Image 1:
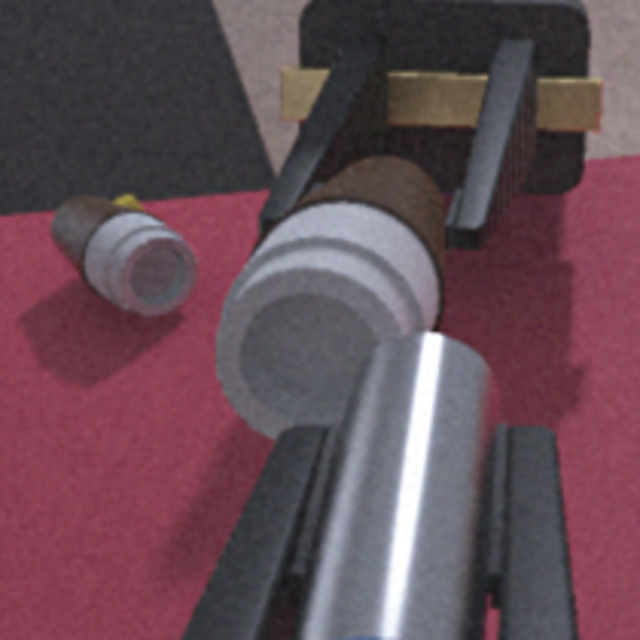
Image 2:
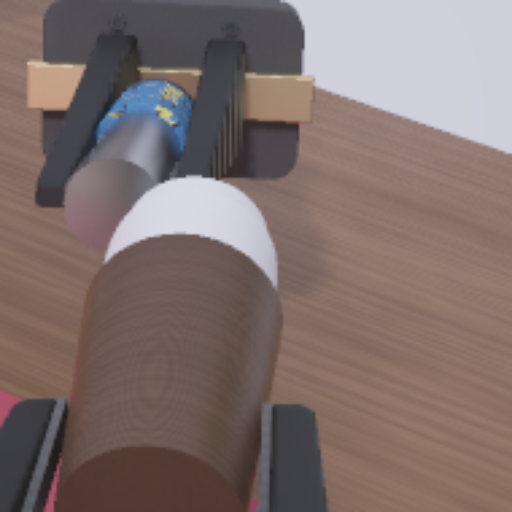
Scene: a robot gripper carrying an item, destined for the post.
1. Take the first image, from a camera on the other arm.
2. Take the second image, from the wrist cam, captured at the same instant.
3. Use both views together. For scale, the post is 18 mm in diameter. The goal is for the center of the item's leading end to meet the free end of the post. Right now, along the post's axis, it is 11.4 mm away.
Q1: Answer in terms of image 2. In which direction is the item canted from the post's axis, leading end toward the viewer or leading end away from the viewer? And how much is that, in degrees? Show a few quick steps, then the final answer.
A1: If it were straight, the item would be seen about 18° from end-on
It's seen about 29° from end-on
Its tail end leans 29 - 18 = 11° away from the viewer, so its leading end points toward the viewer
Answer: Toward, 11°
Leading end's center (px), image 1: x=310, y=360
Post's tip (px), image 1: x=424, y=397
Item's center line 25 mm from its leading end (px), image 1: x=344, y=294
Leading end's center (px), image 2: x=196, y=241
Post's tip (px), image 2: x=113, y=205
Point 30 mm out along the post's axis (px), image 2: x=87, y=257
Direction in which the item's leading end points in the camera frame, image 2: [0.00, -0.38, 0.92]
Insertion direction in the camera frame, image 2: [-0.02, -0.19, 0.98]
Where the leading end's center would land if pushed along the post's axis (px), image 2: x=200, y=222
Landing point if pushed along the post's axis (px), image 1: x=293, y=414
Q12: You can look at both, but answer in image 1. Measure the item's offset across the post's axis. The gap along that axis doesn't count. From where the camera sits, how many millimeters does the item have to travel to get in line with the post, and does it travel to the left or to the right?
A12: 15.0 mm, to the right
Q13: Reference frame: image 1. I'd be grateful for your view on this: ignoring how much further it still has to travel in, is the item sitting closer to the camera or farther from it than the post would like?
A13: farther
